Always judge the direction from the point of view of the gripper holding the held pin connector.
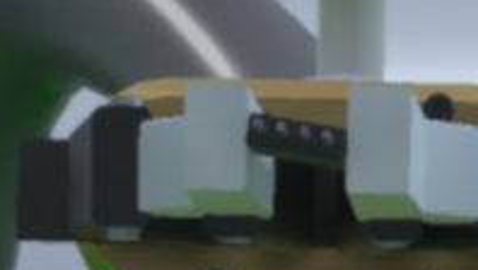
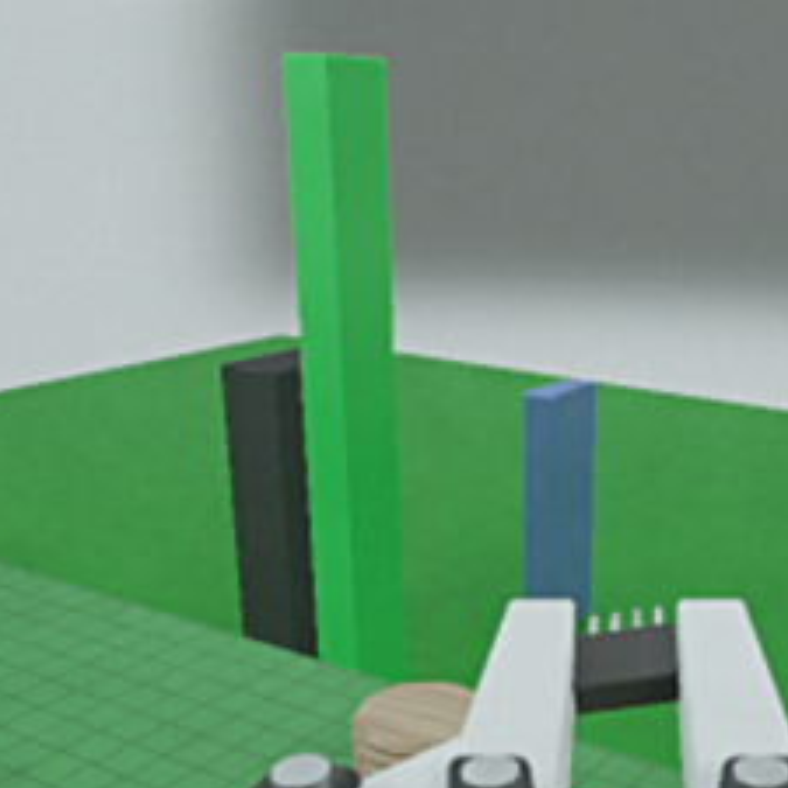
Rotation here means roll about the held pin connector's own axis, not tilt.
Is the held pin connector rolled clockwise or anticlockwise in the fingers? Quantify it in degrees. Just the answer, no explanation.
anticlockwise, 9 degrees
